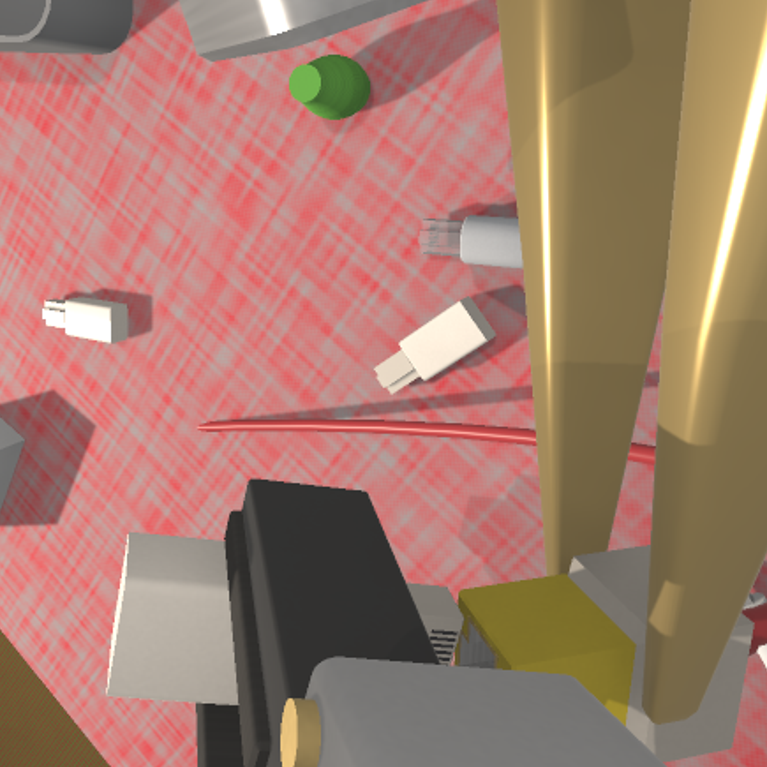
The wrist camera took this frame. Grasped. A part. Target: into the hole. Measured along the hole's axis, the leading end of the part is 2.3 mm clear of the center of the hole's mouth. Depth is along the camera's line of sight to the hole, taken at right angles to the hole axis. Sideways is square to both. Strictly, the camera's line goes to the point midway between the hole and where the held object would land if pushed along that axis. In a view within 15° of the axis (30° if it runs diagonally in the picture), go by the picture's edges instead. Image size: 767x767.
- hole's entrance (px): x=479, y=678
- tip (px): x=445, y=639
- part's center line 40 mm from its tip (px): x=143, y=614
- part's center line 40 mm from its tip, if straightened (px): x=141, y=689
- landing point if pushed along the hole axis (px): x=461, y=636

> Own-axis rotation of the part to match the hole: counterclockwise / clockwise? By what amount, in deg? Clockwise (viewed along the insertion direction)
counterclockwise, 2°

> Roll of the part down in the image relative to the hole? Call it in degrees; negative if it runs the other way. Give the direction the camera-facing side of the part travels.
2

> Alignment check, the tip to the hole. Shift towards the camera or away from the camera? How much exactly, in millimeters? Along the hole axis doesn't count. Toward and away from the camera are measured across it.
towards, 2.7 mm

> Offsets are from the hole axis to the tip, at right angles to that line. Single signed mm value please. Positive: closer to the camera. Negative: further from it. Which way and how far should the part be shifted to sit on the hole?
2.7

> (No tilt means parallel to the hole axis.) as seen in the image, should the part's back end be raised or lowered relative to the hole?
it should be lowered.

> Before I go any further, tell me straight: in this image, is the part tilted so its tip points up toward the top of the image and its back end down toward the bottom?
No

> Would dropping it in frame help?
Yes
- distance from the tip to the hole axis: 5.9 mm
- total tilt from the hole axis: 13°
